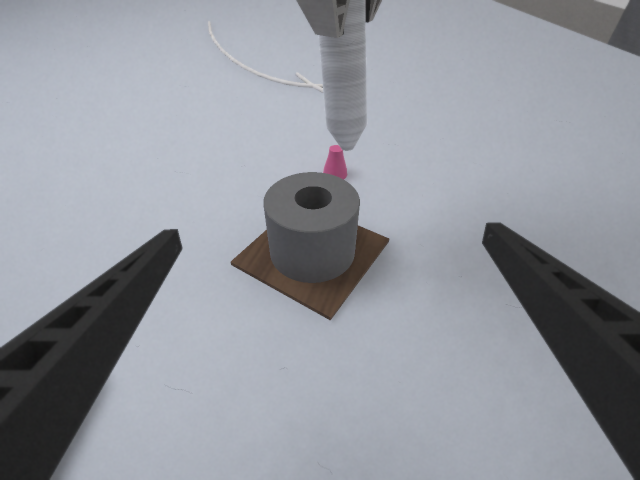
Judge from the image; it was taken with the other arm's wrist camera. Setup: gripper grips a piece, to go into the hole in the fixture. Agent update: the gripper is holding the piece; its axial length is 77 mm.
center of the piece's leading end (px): (347, 148)
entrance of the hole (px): (313, 197)
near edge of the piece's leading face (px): (347, 150)
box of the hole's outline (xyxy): [294, 186, 331, 209]
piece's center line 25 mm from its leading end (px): (345, 98)
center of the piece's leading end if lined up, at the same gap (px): (312, 155)
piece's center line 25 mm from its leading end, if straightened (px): (350, 101)
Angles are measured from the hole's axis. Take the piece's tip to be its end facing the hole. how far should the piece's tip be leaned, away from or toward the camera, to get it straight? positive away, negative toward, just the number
+9°
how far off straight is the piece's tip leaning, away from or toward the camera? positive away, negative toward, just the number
-9°
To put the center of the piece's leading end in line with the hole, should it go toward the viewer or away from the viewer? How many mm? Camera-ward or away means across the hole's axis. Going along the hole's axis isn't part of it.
7.3 mm toward
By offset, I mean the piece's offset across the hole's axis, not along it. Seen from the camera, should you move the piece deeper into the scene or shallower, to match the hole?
Shallower
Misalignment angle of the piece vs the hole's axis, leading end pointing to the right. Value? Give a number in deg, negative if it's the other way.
6
